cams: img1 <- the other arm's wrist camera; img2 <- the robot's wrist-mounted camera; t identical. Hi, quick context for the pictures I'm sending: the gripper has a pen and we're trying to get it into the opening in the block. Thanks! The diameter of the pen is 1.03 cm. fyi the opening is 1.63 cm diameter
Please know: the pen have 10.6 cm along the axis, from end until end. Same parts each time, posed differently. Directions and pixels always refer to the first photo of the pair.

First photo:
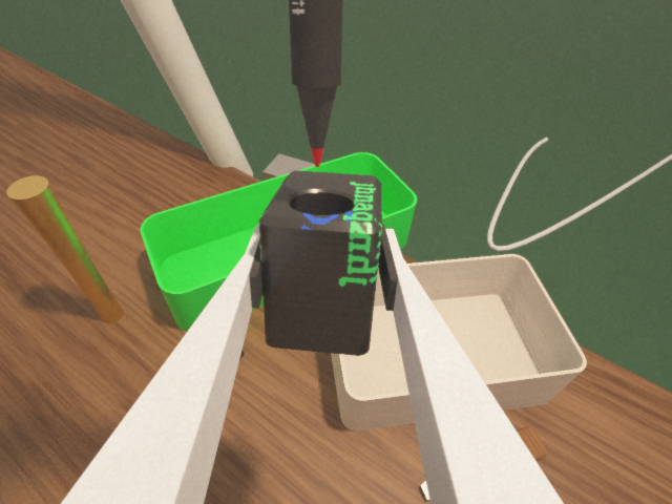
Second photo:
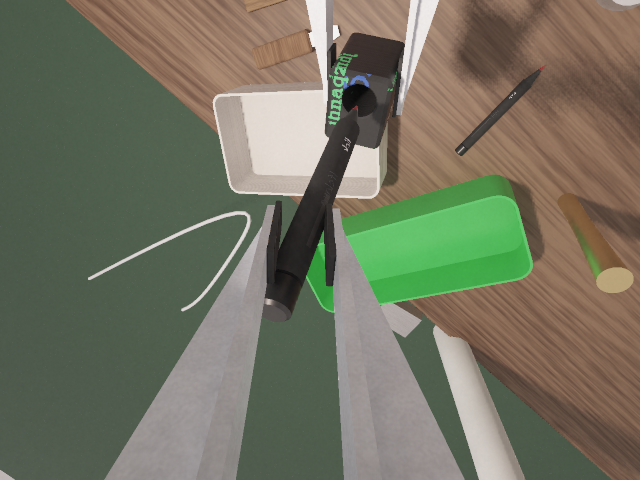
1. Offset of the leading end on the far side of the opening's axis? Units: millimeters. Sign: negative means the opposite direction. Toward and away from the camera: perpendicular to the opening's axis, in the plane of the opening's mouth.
-3.6

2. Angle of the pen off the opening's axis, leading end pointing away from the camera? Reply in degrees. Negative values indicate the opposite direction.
2

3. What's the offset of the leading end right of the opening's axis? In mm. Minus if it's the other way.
-1.3
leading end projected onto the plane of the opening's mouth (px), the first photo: (316, 206)
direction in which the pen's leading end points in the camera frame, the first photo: [-0.01, 0.86, 0.51]

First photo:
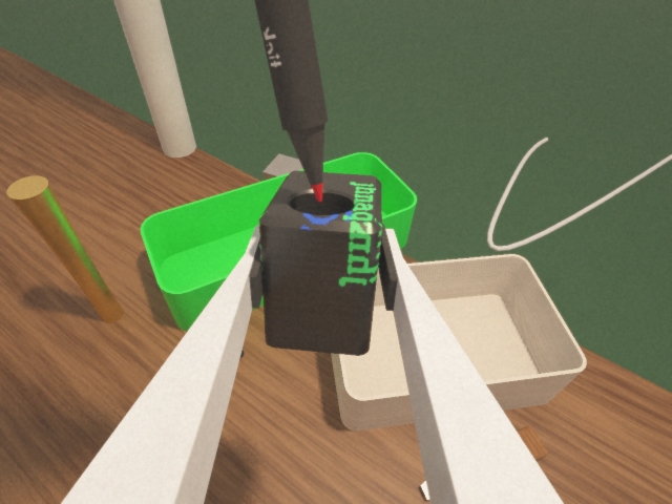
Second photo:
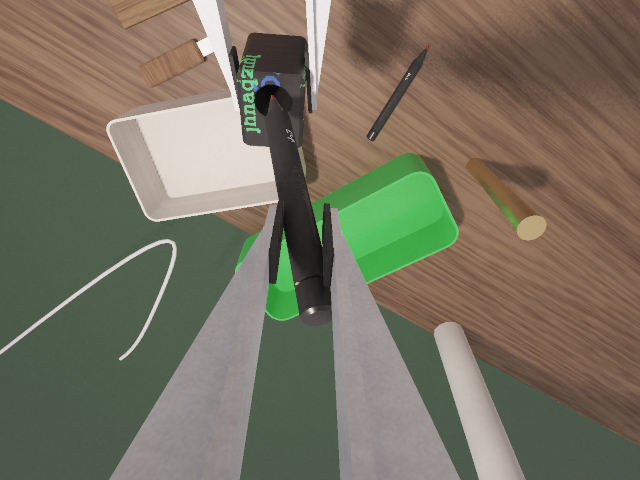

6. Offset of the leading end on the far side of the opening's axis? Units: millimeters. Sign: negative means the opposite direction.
-4.3

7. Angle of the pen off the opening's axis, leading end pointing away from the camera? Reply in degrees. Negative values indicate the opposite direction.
-2

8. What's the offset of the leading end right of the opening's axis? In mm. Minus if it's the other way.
-0.6
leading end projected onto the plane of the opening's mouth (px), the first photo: (319, 207)
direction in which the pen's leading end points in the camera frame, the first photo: [0.16, 0.88, 0.45]

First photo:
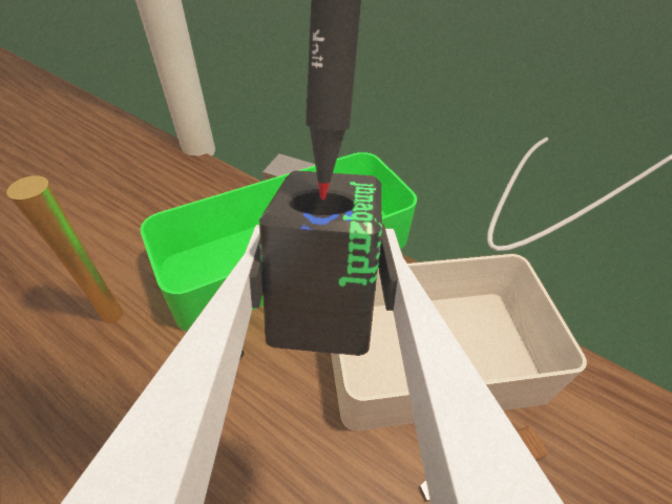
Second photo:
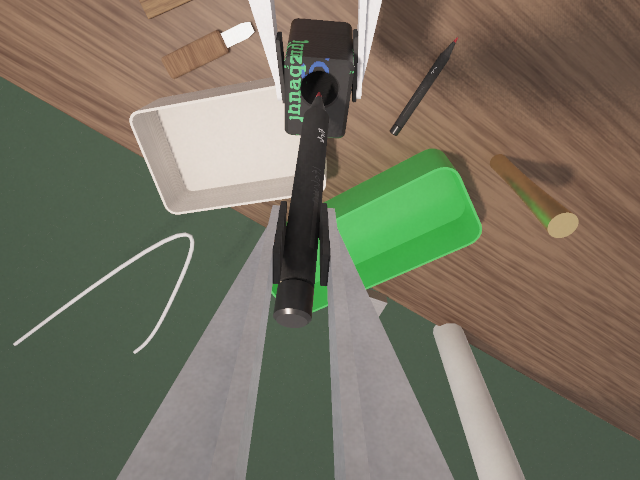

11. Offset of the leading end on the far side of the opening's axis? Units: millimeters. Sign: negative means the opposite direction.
1.2

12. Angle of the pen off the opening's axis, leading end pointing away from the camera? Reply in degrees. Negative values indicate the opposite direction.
-1

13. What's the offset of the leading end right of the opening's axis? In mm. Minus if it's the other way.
0.1
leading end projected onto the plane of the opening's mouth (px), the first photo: (322, 199)
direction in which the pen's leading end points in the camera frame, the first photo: [-0.08, 0.89, 0.46]
